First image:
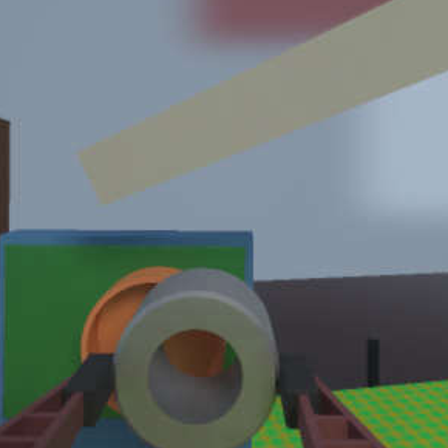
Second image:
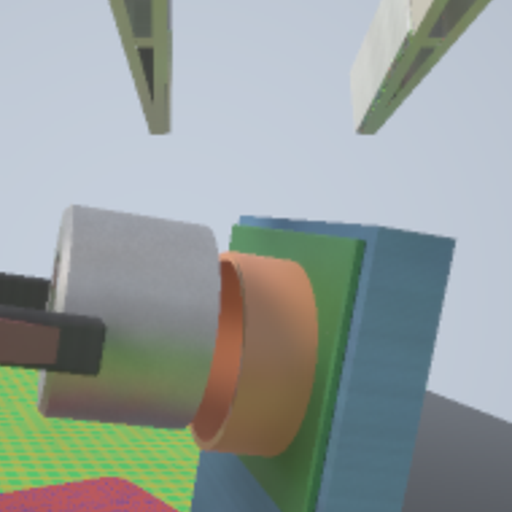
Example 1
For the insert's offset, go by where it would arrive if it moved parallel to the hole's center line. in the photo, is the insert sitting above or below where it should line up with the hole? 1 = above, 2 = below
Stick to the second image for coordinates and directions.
1
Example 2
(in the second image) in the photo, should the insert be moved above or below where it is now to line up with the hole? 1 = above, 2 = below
2
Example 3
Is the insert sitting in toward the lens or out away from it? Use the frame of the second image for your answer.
in
